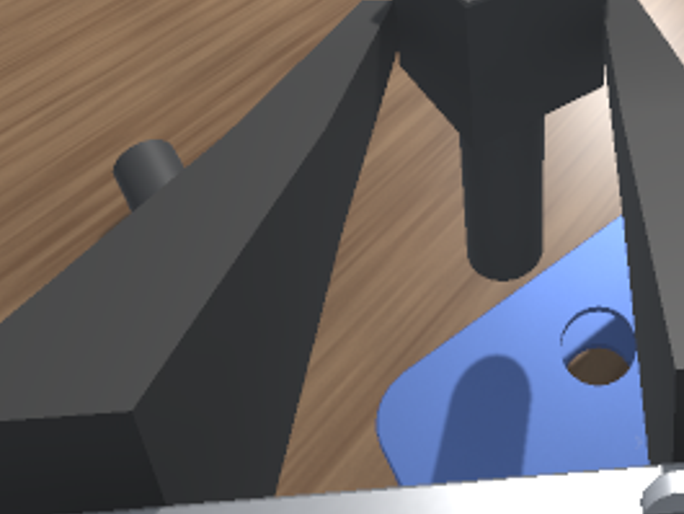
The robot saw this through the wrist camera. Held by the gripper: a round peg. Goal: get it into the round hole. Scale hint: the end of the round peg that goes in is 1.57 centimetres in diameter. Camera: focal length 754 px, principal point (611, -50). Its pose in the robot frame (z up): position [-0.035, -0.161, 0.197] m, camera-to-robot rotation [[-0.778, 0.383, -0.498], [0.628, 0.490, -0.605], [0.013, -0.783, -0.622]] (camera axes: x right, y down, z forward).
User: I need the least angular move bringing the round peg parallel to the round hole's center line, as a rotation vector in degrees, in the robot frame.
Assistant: [-6, 7, 0]
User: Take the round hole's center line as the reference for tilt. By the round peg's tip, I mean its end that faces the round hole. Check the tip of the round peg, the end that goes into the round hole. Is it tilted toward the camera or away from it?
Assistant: Toward the camera
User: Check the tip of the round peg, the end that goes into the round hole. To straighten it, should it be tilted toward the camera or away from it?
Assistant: Away from it
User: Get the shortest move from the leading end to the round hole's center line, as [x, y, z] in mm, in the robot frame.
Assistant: [-8.7, 20.3, 0.0]
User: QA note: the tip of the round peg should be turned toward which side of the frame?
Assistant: Right
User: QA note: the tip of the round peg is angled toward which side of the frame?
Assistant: Left
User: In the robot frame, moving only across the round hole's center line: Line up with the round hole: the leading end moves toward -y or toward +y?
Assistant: +y
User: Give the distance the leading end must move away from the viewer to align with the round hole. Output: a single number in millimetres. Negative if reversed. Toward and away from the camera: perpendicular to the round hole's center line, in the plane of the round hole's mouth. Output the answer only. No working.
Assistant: -12.8
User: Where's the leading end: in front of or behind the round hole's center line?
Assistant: Behind
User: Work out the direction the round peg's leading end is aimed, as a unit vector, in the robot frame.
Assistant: [0.13, 0.10, -0.99]
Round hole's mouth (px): (598, 344)
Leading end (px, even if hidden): (505, 254)
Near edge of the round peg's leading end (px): (506, 278)
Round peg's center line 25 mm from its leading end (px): (503, 167)
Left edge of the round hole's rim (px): (560, 349)
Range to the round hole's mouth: 18.1 cm
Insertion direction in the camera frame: [-0.01, 0.78, 0.62]
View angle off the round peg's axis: 38.7°
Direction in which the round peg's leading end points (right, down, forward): [-0.05, 0.87, 0.49]
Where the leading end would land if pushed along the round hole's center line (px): (511, 296)
